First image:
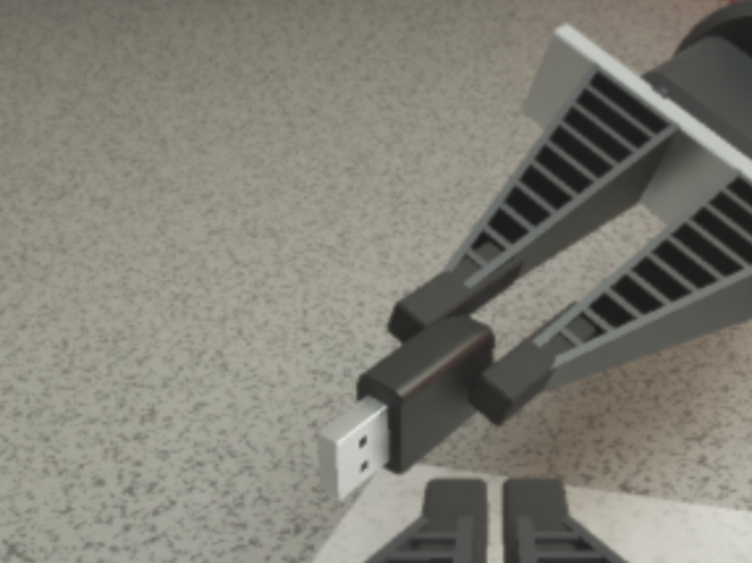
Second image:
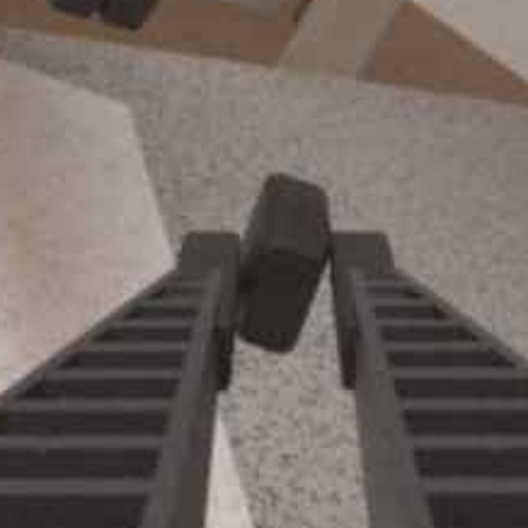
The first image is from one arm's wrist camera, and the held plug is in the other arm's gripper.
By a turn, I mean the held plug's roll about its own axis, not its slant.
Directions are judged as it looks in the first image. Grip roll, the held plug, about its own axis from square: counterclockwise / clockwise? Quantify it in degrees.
19 degrees counterclockwise
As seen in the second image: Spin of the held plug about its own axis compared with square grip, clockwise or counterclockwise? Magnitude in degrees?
19 degrees clockwise
